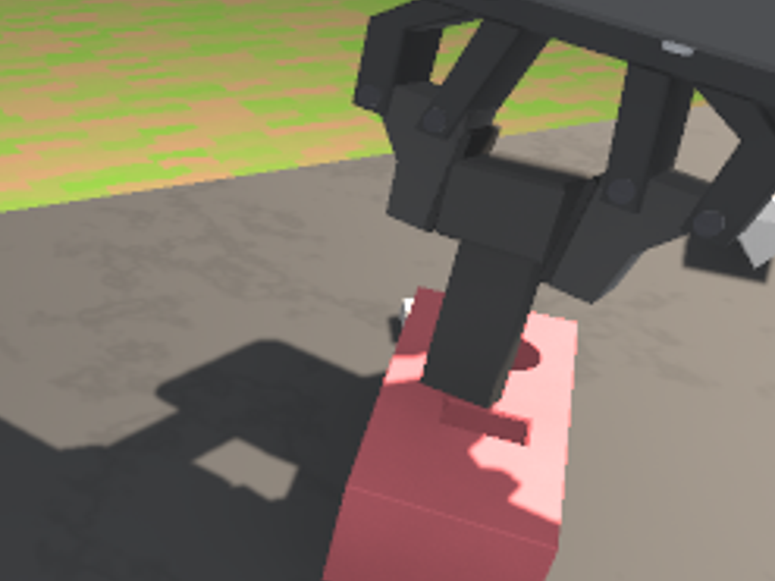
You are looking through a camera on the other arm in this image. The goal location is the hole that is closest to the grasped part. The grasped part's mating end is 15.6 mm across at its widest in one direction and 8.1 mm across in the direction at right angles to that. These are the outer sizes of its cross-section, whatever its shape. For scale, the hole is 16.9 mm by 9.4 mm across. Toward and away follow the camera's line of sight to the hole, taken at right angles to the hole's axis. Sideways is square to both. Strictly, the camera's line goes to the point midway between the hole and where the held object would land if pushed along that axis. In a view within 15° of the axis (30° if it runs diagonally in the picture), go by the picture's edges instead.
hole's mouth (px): (485, 421)
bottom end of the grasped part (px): (459, 391)
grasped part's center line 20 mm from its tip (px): (486, 306)
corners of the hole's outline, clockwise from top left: (448, 399), (529, 420), (525, 444), (442, 421)
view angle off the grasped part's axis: 69°
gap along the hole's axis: 0.0013 m
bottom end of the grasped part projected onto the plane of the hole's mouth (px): (458, 396)

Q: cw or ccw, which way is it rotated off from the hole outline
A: cw

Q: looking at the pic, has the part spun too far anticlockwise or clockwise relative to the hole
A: clockwise

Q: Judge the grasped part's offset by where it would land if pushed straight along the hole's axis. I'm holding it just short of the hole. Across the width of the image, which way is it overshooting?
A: To the left.

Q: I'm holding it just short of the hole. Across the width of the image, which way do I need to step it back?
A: To the right.

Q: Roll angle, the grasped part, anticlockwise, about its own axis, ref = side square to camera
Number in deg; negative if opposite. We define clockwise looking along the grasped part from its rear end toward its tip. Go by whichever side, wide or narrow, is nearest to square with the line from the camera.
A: -17

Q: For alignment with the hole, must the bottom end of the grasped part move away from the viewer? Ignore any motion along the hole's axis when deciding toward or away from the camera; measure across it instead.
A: no

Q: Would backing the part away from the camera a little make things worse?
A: Yes

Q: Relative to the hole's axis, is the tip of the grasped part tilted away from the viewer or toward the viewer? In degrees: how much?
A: 10° toward

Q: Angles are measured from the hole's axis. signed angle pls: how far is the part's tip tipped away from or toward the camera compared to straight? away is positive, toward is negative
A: -10°
